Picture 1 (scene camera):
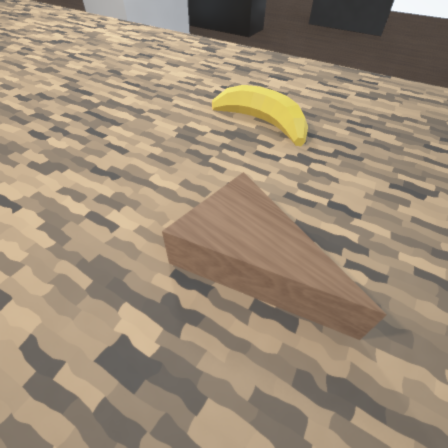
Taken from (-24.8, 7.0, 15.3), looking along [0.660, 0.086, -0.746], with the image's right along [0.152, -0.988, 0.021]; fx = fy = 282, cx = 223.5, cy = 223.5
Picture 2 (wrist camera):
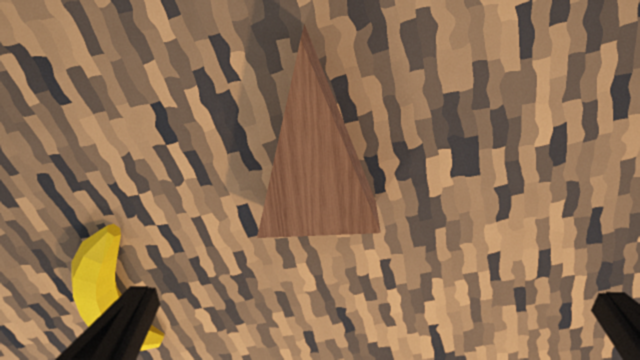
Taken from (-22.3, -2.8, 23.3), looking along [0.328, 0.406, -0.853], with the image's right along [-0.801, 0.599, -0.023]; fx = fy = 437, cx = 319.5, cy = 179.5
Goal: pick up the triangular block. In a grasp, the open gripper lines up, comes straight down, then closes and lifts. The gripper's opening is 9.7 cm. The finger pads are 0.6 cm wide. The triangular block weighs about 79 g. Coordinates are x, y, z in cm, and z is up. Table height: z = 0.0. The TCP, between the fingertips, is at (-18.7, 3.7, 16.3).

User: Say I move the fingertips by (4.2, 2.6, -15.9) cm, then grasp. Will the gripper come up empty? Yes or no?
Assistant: No

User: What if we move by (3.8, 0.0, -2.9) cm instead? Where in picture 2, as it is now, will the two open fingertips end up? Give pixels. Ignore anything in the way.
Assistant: (106, 277) and (419, 280)

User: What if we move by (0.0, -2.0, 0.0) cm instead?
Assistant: (86, 238) and (559, 243)

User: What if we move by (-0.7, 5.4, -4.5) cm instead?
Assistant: (326, 280) and (599, 284)
